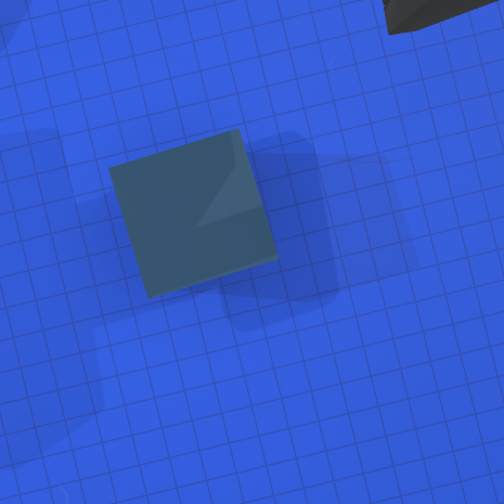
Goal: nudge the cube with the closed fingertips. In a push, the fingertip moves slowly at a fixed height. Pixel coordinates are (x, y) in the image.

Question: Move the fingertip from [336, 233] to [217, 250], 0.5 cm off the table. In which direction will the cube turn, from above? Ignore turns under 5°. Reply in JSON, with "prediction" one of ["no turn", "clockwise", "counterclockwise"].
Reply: {"prediction": "clockwise"}
